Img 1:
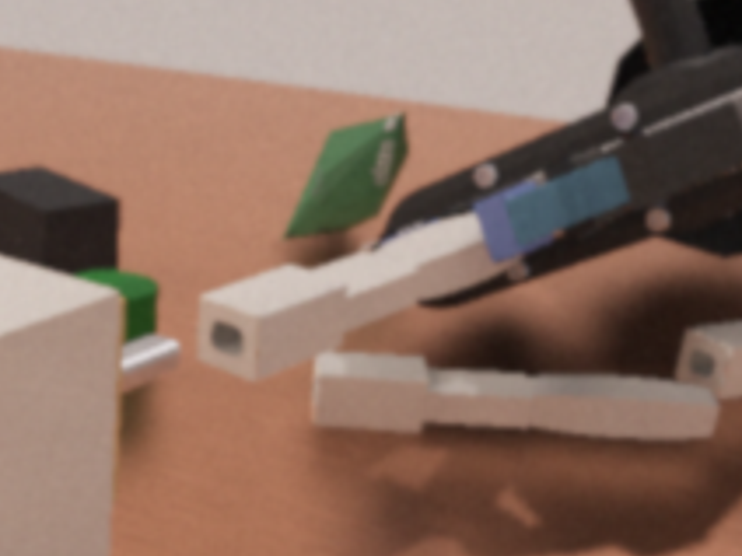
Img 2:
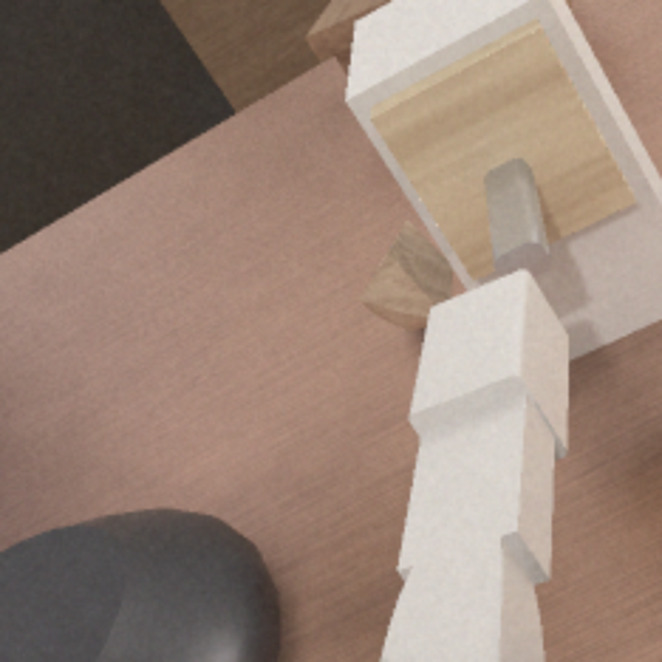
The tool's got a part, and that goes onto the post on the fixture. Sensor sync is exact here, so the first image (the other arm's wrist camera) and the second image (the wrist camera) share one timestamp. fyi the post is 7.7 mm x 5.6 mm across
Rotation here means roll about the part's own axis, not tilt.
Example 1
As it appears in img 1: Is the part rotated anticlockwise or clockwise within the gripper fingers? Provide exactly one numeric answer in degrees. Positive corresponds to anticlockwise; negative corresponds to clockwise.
-31.3
